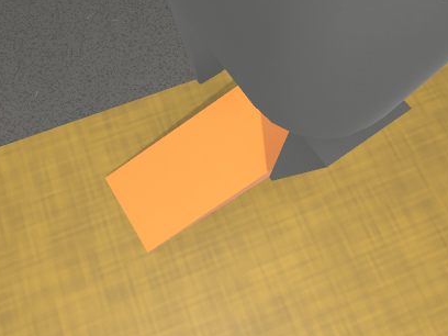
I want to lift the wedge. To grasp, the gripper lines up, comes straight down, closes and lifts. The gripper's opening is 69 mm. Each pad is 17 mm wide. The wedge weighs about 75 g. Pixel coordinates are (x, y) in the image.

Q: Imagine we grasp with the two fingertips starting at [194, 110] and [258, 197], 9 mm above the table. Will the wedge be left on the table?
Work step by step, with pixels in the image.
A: Way in: clear.
The fingers overlap it by 9 mm from their tips.
Width at the pads: 54 mm
Once gripped, the pads press on it head-on.
Weight: about 75 g
Center of mass: [222, 152], 2 mm horizontally from the middle of where it's gripped
The pads can hold that.
Answer: No
